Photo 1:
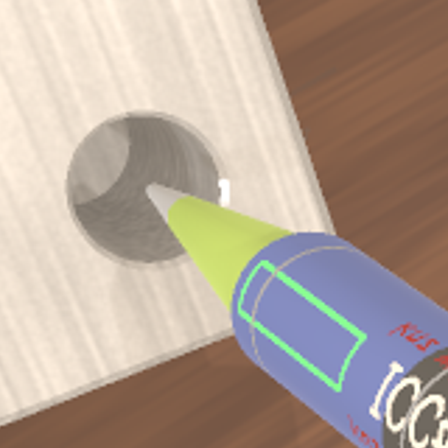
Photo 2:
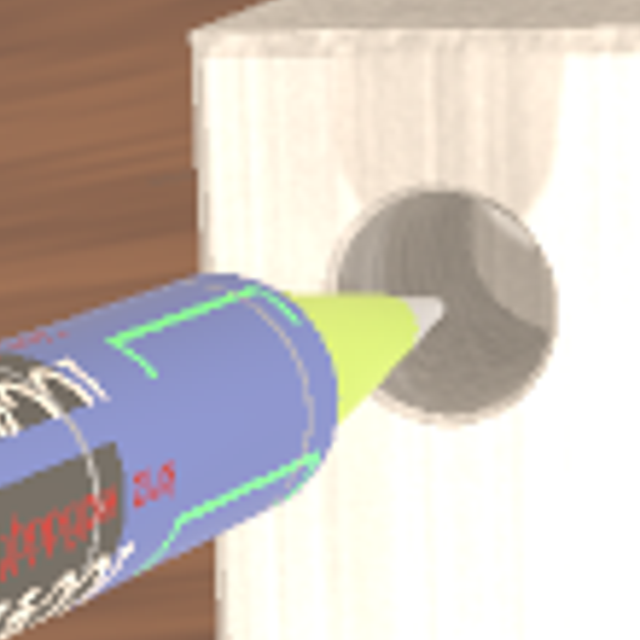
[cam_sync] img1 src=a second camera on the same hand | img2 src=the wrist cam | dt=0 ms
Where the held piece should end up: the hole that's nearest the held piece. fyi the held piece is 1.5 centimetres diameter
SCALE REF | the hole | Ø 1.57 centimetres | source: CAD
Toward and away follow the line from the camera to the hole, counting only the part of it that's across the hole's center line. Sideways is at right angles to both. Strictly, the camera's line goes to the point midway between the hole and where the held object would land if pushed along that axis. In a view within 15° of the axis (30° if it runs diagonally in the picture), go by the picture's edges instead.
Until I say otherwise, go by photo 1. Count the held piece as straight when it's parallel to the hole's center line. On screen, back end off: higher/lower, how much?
Lower, 3°
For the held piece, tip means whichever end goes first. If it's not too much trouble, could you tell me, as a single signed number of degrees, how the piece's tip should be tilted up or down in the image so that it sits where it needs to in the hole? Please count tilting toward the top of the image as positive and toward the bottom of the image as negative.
-3°
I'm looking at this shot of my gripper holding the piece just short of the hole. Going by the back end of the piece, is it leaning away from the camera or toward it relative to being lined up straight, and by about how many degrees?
Away from the camera, 3°
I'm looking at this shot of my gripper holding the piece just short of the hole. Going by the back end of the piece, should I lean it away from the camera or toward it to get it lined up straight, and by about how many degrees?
Toward the camera, 3°
